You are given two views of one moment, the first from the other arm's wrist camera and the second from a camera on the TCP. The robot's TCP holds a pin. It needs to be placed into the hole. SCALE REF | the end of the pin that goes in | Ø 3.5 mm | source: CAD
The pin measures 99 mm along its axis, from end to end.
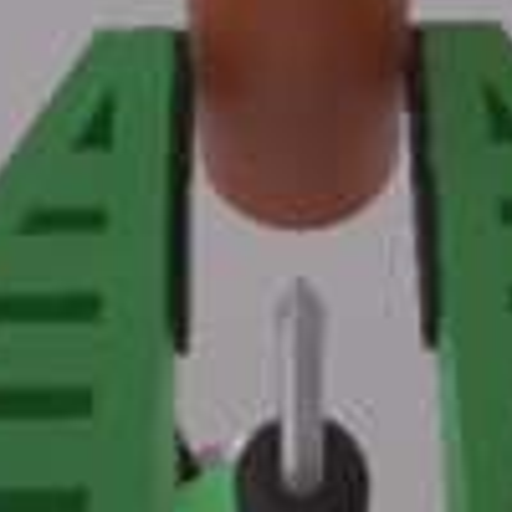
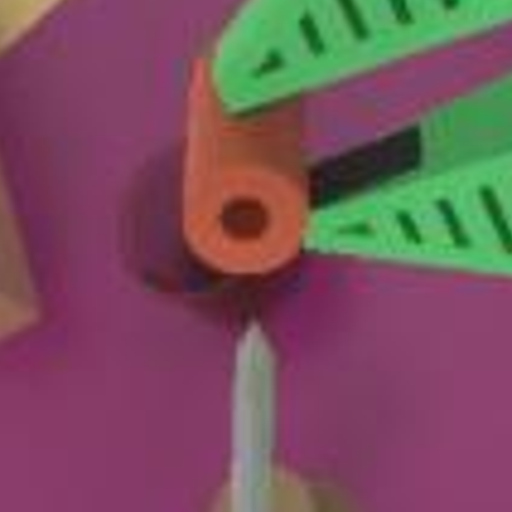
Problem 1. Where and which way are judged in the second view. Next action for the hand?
Move the pin 1.2 mm left. Then push it straight in.
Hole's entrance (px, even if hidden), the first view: (298, 133)
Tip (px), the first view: (300, 279)
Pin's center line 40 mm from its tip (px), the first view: (301, 486)
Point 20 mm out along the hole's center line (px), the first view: (299, 271)
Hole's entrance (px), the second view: (245, 220)
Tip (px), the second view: (254, 322)
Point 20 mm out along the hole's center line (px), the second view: (242, 336)
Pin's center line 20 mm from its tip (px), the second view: (252, 457)
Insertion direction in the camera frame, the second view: [0.02, -0.71, 0.70]
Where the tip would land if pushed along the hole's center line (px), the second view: (256, 216)
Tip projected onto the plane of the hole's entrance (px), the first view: (299, 151)
